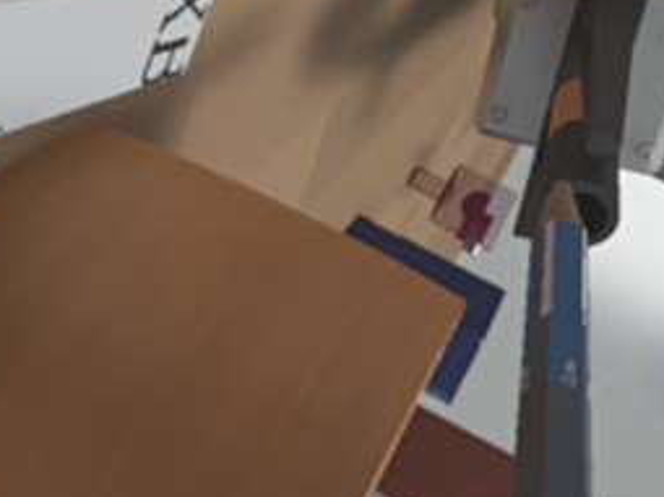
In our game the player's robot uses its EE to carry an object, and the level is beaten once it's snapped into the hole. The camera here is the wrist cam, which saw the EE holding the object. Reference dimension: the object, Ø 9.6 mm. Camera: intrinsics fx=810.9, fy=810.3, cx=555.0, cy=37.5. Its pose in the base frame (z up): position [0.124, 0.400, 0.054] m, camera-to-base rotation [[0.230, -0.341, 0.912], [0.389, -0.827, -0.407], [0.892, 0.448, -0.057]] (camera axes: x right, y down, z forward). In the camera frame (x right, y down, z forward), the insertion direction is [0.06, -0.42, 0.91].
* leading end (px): (561, 171)
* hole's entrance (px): (579, 215)
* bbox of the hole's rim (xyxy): [551, 192, 607, 238]
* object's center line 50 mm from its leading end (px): (554, 424)
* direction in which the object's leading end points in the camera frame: [0.02, -0.47, 0.88]
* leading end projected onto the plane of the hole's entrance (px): (563, 151)

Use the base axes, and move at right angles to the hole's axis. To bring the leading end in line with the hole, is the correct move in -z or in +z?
+z

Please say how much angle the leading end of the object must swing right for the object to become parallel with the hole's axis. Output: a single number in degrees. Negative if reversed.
2

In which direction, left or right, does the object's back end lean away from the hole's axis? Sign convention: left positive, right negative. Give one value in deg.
-2

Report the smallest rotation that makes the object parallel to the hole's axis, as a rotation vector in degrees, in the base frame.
[0, -3, -2]

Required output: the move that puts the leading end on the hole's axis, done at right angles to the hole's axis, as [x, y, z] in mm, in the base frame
[1.5, -11.8, 8.3]

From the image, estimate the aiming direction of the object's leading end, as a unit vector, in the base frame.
[0.97, 0.04, -0.24]

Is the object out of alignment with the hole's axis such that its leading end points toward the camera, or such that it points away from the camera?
toward

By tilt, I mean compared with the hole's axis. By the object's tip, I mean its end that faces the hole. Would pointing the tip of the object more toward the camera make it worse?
Yes

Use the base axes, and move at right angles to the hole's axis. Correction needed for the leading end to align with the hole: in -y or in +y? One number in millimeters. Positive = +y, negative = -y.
-12

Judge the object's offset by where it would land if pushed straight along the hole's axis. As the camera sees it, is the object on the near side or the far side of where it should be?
the near side

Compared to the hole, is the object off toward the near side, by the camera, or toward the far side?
Toward the near side, 14 mm.
